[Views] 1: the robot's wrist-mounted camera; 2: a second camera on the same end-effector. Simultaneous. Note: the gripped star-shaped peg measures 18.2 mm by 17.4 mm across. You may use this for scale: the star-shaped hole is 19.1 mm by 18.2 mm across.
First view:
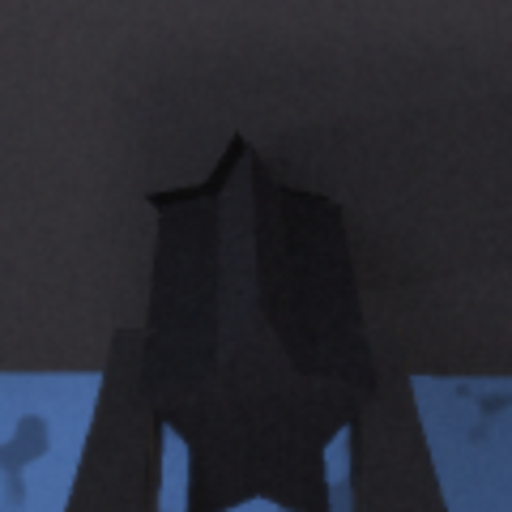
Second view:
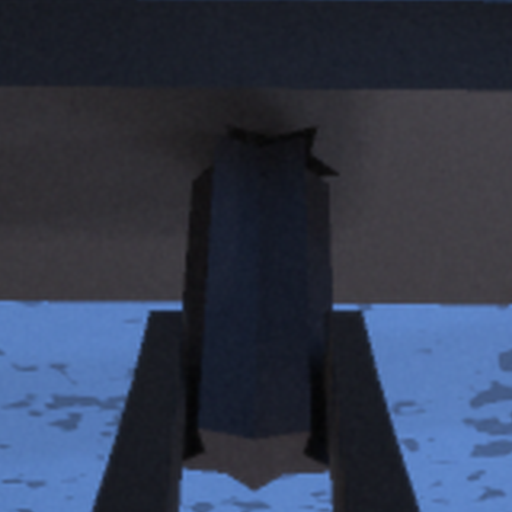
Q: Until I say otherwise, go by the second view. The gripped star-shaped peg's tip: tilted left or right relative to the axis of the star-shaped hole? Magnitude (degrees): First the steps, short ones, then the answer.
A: Tip at (260, 170)
30 mm back along its center line: (255, 416)
If it were straight, that would be at (260, 415)
The difference has a component of 5.2 px left
At about 9.22 px/mm, that's 5.2 / 9.22 = 0.6 mm
Its rear end leans asin(0.6 / 30) = 1° that way, so its tip points right
Answer: 1° right
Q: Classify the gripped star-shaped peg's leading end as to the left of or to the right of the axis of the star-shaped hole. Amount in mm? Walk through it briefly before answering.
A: Tip at (260, 170), star-shaped hole at (270, 161)
Gap along the axis ≈ 1.5 mm
Pushed straight in, it lands at (260, 160)
Its miss has a component of 10.5 px left
Scale that way ≈ 7.55 px/mm
Offset = 10.5 / 7.55 = 1.4 mm
Answer: 1.4 mm left
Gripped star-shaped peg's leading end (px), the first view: (250, 234)
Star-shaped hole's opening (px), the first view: (236, 226)
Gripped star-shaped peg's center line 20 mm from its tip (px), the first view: (254, 334)
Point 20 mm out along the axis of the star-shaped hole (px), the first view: (234, 324)
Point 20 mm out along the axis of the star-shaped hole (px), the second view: (272, 311)
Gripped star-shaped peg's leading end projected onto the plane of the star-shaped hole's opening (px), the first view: (250, 228)
